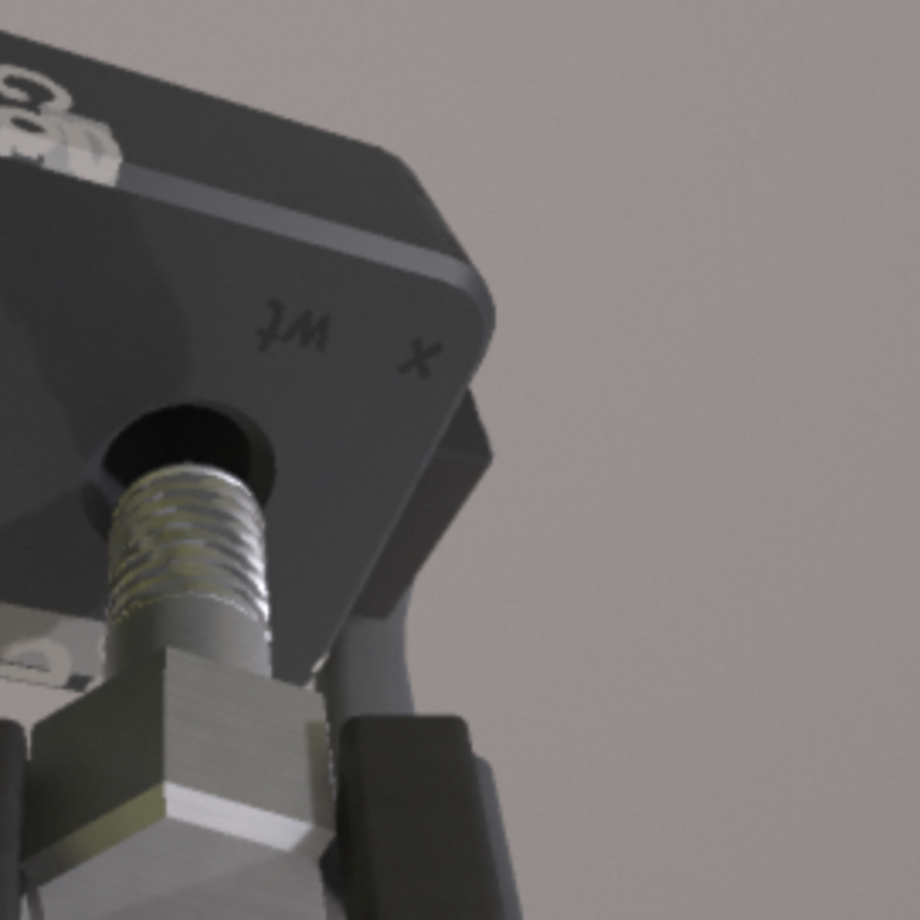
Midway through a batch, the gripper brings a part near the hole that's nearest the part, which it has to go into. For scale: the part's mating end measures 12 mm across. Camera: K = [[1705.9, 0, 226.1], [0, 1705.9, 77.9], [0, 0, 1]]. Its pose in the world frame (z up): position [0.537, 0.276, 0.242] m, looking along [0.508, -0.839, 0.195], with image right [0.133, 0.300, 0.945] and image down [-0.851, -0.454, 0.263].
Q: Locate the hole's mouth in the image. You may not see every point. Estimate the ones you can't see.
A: (179,481)

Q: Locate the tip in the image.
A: (187,520)

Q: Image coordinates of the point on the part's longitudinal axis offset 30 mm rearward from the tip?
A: (188,839)

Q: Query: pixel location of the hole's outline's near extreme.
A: (162,420)

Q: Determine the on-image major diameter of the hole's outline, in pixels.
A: 156 px

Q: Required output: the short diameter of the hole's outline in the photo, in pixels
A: 124 px

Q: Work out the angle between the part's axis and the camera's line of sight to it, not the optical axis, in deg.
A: 40°

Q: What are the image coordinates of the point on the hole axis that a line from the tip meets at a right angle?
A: (185,502)

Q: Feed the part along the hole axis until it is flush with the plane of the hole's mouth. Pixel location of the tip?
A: (181,499)

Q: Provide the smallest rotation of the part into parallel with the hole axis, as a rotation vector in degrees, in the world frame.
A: [5, 8, -4]

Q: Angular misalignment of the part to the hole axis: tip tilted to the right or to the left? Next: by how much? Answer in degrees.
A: Right, 10°

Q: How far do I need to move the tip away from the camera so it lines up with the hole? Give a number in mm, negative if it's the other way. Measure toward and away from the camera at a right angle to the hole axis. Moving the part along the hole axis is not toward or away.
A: -2

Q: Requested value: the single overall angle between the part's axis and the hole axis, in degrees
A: 10°
